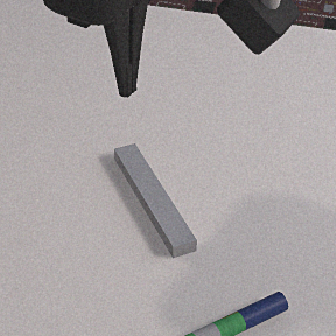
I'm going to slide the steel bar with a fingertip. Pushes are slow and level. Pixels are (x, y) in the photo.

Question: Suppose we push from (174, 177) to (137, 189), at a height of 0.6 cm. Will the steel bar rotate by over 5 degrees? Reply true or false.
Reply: true
